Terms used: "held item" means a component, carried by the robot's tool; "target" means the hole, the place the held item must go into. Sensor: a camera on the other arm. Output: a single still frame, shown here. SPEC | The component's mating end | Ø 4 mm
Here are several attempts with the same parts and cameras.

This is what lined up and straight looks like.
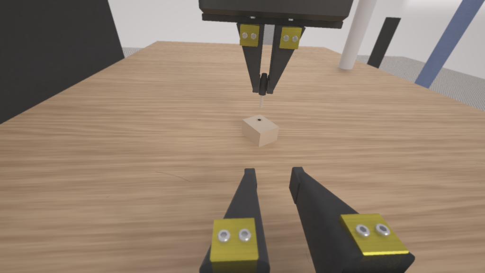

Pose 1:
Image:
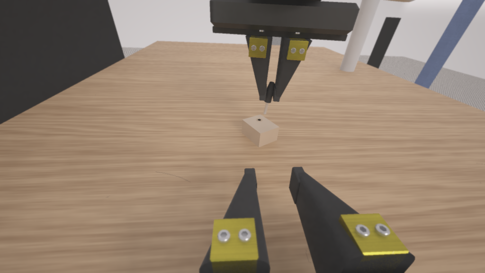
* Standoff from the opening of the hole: 7.3 mm

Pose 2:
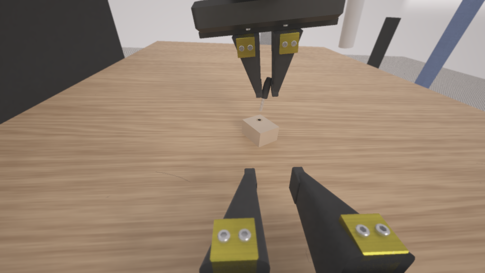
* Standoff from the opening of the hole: 12.4 mm

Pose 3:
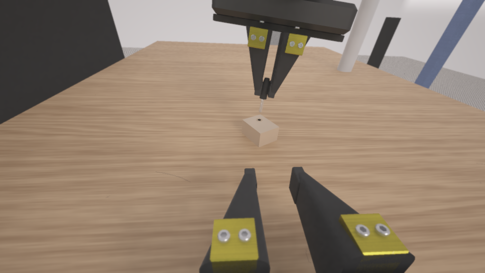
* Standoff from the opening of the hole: 11.8 mm

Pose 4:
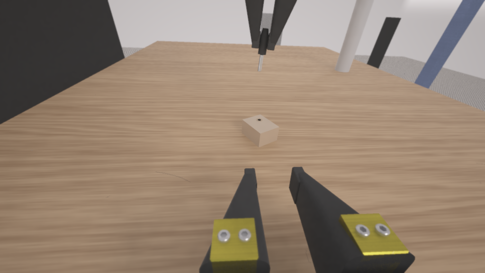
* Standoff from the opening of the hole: 61.5 mm

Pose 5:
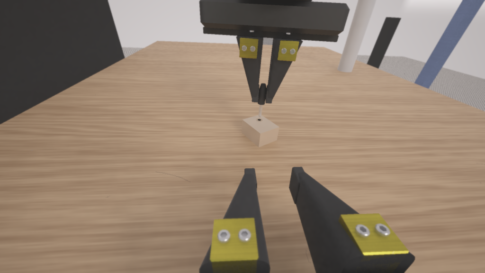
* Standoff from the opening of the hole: 6.1 mm

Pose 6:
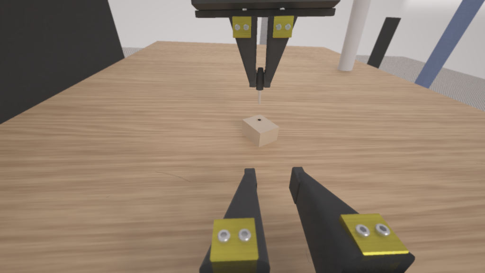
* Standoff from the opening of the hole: 23.2 mm

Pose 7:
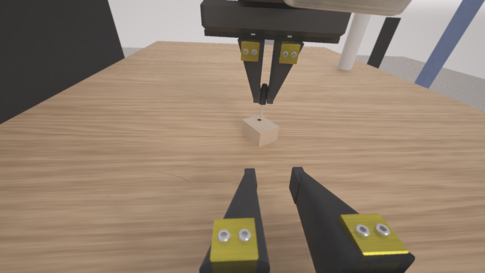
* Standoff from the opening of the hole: 4.8 mm
